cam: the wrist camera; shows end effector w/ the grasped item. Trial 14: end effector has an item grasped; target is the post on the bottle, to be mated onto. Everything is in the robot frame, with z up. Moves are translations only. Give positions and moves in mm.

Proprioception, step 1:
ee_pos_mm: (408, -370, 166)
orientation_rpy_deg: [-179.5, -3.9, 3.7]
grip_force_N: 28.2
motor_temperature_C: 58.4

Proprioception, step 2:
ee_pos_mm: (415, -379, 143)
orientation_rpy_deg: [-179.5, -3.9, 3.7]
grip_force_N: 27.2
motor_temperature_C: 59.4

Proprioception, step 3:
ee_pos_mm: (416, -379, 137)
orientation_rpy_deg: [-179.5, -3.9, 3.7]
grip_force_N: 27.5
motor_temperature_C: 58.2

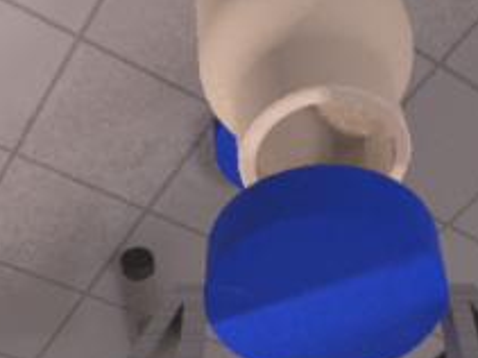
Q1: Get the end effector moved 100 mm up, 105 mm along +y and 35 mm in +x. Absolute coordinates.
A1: (451, -274, 237)

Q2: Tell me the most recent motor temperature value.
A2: 58.2 C
